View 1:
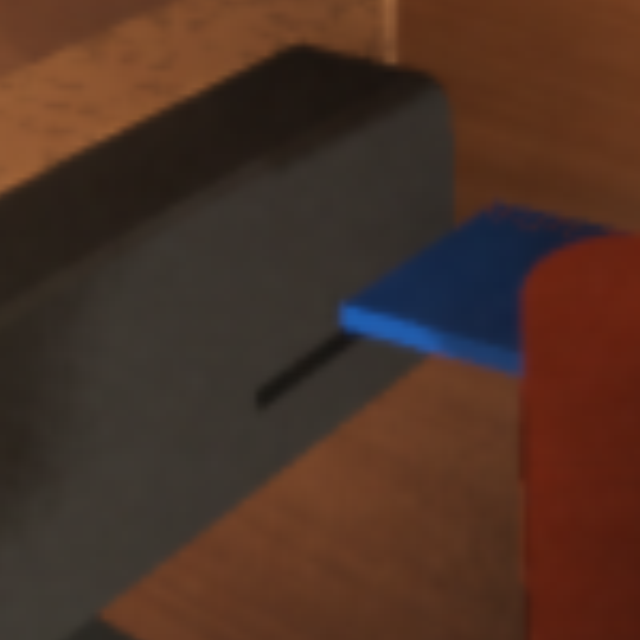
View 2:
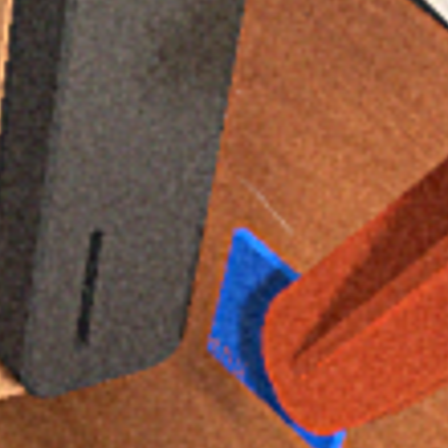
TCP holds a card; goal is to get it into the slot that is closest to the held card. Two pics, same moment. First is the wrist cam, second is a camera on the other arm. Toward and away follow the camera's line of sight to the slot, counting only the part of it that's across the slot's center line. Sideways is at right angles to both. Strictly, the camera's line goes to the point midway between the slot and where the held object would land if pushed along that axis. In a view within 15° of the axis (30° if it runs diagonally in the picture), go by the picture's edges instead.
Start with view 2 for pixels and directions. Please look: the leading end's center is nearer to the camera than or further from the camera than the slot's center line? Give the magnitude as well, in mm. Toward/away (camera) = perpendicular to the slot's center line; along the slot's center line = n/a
Further, 6.9 mm
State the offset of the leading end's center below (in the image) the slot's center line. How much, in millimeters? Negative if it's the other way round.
-16.0
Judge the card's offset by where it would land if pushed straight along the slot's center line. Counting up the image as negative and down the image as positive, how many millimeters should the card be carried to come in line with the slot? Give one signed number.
+16.0 mm
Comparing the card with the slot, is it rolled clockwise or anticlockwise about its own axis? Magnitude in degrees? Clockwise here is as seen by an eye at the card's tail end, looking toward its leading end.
Clockwise, 2°
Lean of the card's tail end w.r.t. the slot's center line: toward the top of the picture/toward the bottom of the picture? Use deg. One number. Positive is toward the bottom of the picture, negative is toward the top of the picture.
-2
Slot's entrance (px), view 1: [335, 345]
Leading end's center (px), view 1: [421, 260]
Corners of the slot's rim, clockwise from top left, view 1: [256, 390], [405, 284], [406, 305], [258, 413]
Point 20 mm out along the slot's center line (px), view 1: [505, 404]
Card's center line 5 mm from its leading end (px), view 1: [469, 272]
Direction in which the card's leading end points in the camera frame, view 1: [-0.83, -0.20, 0.51]
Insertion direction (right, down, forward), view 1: [-0.83, -0.25, 0.50]
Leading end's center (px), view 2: [224, 289]
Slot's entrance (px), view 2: [88, 291]
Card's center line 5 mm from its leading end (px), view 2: [243, 306]
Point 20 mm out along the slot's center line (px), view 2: [154, 359]
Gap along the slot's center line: 14.9 mm
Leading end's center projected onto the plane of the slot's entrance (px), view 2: [174, 242]
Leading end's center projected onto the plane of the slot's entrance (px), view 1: [289, 219]
